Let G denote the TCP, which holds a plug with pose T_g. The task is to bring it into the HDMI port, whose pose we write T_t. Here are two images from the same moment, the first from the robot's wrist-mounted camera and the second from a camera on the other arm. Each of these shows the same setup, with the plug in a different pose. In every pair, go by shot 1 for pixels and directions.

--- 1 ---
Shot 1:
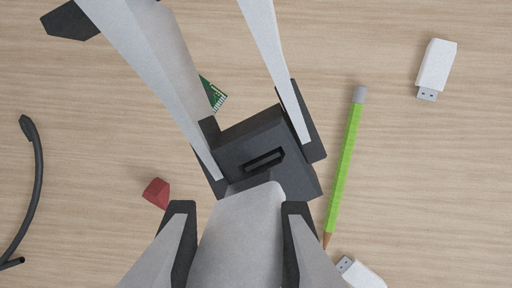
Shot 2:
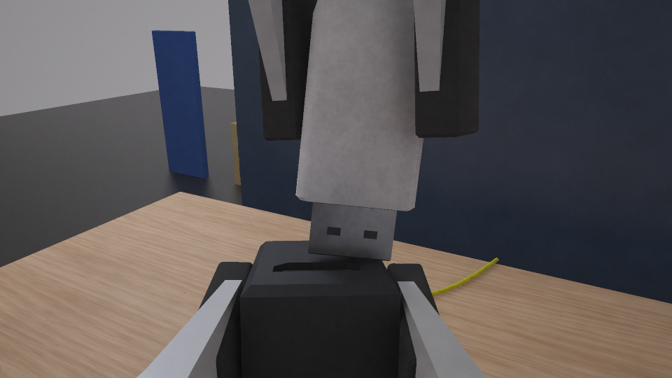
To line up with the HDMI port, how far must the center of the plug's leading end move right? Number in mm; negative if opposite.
2.9

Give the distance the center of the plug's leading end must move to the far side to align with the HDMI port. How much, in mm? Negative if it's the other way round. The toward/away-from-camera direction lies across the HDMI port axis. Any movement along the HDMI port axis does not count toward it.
-6.2

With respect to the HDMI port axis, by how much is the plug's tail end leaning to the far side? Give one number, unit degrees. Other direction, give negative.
3

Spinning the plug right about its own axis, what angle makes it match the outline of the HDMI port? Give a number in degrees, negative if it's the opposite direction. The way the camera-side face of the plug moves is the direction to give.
-2

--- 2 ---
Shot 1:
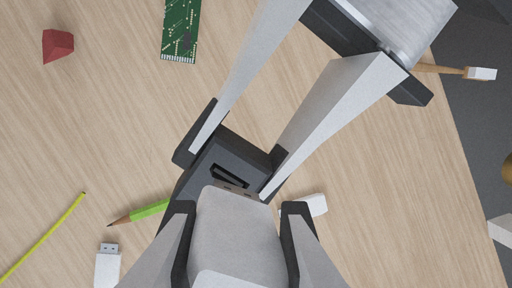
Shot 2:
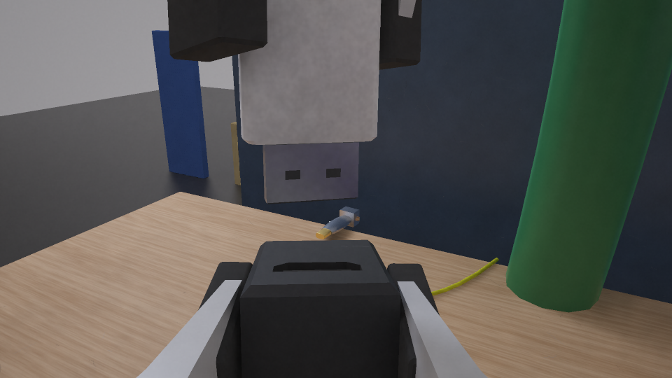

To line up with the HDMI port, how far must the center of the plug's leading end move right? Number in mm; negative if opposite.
-2.2

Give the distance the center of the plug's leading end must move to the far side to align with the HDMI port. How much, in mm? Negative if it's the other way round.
1.6

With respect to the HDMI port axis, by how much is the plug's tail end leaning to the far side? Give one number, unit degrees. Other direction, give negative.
-5

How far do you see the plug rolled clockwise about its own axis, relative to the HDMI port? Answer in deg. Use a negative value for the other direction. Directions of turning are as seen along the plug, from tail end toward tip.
-12

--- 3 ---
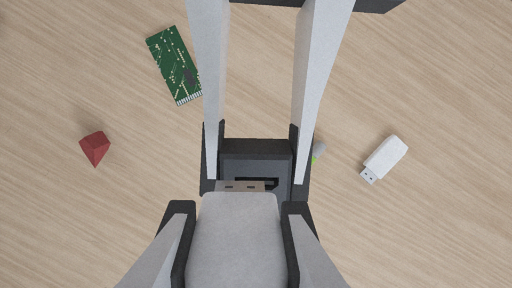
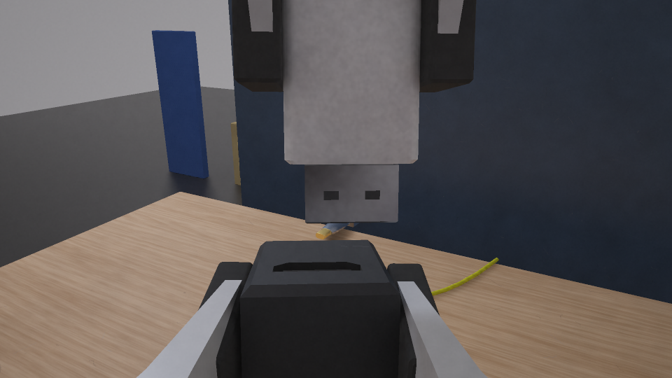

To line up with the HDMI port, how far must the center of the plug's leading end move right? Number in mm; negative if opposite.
5.0

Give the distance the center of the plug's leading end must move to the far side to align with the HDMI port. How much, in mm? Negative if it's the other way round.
3.1

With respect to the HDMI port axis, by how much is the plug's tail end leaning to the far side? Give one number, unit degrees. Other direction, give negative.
0

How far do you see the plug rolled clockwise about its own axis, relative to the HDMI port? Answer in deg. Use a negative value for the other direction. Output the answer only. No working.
0

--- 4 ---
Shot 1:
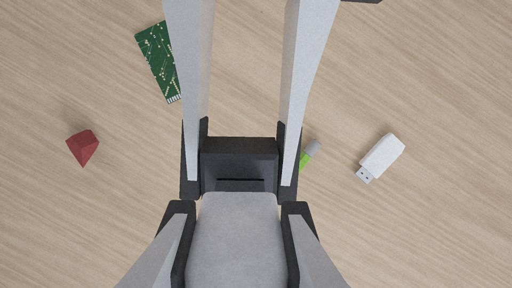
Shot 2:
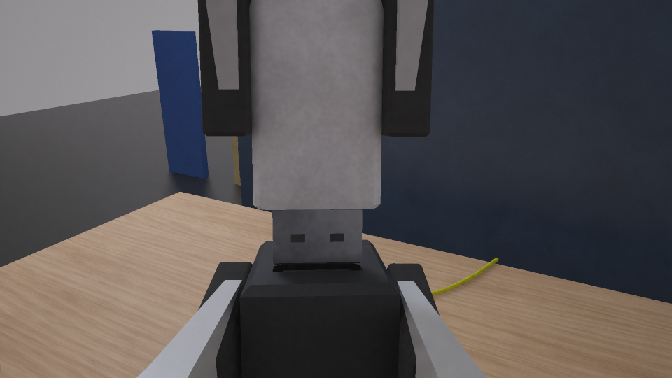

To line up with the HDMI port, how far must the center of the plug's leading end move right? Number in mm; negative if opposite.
0.0

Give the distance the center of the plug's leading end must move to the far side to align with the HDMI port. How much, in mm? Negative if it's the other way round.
0.0

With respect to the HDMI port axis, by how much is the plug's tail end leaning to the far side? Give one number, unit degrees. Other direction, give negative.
0

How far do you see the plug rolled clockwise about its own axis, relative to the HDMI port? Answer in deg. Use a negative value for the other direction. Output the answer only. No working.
0
